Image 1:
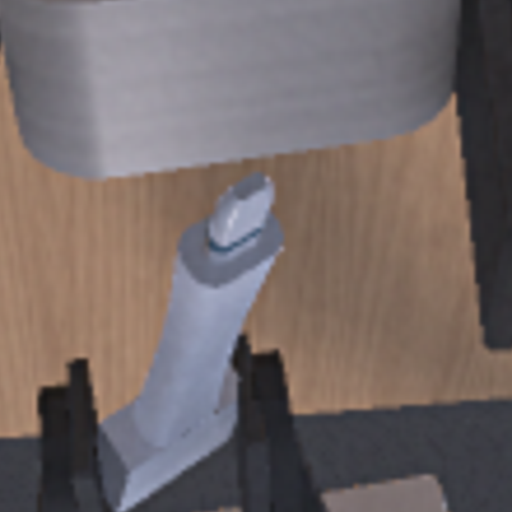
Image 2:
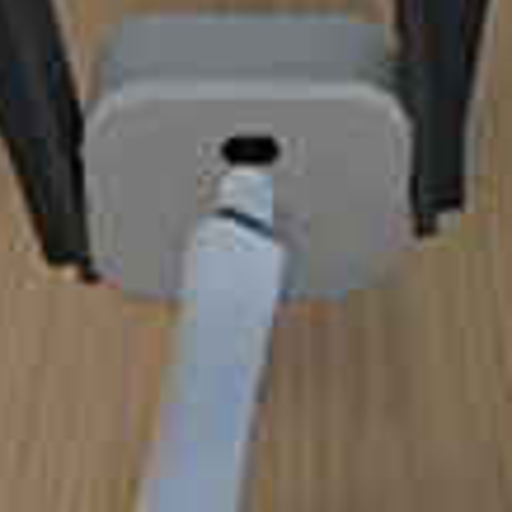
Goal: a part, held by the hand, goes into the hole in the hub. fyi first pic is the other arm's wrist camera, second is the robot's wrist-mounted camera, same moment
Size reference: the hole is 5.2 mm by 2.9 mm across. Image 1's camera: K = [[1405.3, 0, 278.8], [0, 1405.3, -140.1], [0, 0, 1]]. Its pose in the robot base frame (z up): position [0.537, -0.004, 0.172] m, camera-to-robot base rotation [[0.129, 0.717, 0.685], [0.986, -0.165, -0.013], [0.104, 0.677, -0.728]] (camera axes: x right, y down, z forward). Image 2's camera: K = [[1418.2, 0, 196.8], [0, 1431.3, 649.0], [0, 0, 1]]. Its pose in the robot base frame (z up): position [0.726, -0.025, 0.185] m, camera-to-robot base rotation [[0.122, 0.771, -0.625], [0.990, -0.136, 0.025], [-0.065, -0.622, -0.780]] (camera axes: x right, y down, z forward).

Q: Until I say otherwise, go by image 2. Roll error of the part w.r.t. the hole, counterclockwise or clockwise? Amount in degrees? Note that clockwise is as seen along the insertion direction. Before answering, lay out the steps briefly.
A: Across its leading end, its midline runs from (238, 167) to (266, 182)
Matched to the hole, that would run from (236, 173) to (268, 176)
So it's rolled about 28° clockwise
Final answer: Clockwise, 28°
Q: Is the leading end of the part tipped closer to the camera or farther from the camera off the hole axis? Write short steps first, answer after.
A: Leading end at (252, 174)
30 mm back along its center line: (197, 456)
If it were straight, that would be at (262, 380)
The difference has a component of 83.7 px farther from the camera
At about 11.45 px/mm, that's 83.7 / 11.45 = 7.3 mm
Its back end leans asin(7.3 / 30) = 14° that way, so its leading end points closer to the camera
Final answer: Closer
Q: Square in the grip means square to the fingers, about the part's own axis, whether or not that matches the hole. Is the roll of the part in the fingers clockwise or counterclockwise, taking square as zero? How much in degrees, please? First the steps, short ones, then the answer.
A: Across its leading end, its midline runs from (238, 167) to (266, 182)
Square in the fingers, that would run from (236, 173) to (268, 176)
So it's rolled about 26° clockwise
Final answer: Clockwise, 26°
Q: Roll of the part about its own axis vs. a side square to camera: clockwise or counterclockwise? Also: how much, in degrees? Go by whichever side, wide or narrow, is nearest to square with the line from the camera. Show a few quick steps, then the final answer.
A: Across its leading end, its midline runs from (238, 167) to (266, 182)
Square to the camera, that would run from (236, 171) to (268, 178)
So it's rolled about 20° clockwise
Final answer: Clockwise, 20°
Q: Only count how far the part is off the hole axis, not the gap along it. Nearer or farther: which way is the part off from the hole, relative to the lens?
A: Nearer
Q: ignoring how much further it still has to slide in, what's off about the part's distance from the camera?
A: it's too close
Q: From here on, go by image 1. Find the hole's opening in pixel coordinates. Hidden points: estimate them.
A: (243, 104)
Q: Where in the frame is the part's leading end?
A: (249, 186)
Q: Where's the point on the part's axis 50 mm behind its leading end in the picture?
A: (169, 424)
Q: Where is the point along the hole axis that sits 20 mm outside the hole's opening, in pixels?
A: (253, 288)
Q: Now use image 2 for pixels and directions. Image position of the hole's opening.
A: (250, 151)
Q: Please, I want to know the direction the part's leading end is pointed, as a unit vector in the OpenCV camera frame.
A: [0.15, -0.86, 0.49]
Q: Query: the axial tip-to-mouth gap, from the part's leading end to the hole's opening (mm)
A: 6.8 mm
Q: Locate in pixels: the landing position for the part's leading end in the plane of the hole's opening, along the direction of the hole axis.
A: (250, 137)
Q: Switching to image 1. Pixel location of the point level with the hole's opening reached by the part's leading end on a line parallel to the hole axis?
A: (246, 118)
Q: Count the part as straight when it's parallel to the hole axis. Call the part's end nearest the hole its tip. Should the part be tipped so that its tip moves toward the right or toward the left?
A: Its tip should move toward the left.
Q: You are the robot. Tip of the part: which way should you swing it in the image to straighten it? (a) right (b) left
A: b
